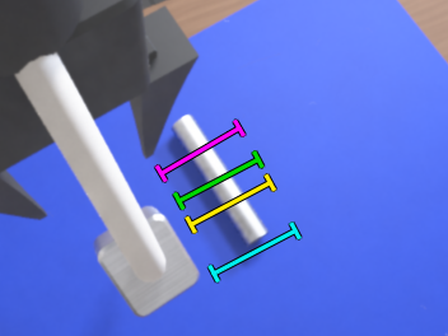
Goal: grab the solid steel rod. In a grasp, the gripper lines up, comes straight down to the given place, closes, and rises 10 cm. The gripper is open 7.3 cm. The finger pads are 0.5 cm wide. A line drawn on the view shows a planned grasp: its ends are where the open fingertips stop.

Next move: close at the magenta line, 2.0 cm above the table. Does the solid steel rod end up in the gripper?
No
